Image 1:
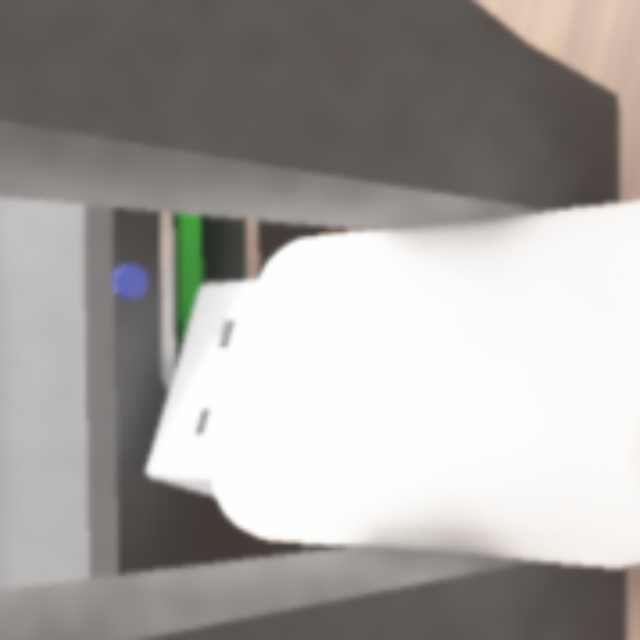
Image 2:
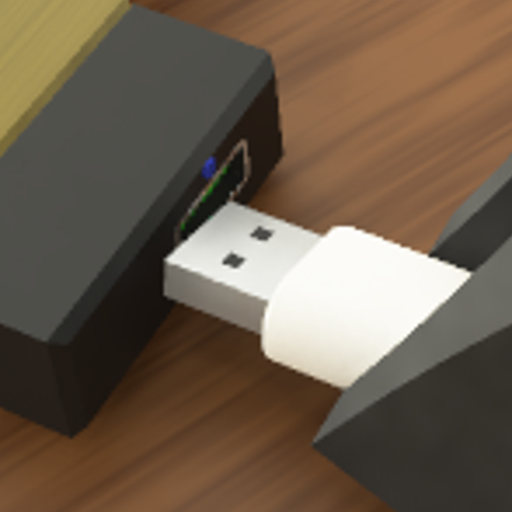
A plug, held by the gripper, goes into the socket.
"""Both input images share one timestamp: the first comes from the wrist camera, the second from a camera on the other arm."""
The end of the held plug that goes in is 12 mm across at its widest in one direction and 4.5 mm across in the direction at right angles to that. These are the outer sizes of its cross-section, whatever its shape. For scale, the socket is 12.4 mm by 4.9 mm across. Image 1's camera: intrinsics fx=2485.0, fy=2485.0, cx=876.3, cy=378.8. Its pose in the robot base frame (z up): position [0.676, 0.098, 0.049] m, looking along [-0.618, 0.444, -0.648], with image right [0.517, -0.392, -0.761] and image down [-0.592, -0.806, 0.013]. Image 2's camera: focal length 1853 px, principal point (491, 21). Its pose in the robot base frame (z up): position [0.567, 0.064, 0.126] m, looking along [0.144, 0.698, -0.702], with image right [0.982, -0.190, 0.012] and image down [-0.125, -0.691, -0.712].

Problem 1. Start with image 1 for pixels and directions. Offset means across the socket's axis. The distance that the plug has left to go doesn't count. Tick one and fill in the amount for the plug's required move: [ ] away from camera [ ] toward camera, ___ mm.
Away from camera, 1.7 mm
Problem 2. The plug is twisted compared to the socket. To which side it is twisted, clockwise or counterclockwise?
Clockwise
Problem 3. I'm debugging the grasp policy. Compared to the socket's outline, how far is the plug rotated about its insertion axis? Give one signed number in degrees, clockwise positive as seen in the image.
18°
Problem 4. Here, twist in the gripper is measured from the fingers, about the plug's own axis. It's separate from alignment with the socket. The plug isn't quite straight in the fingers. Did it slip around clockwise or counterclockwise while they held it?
It slipped around clockwise, 18 degrees.
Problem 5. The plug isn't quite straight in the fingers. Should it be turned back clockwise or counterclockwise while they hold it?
It should be turned back counterclockwise, 18 degrees.
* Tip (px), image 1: (206, 389)
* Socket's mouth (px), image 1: (210, 282)
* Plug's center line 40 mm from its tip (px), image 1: (574, 383)
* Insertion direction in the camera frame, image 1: [-0.65, 0.01, 0.76]
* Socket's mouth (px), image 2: (212, 201)
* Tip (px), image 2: (195, 246)
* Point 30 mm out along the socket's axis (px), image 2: (481, 304)
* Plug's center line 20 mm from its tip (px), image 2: (377, 317)
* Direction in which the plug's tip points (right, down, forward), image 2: [-0.91, -0.30, 0.29]
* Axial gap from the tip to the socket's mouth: 2.1 mm
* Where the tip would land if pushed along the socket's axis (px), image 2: (177, 239)
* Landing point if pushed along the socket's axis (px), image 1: (191, 390)
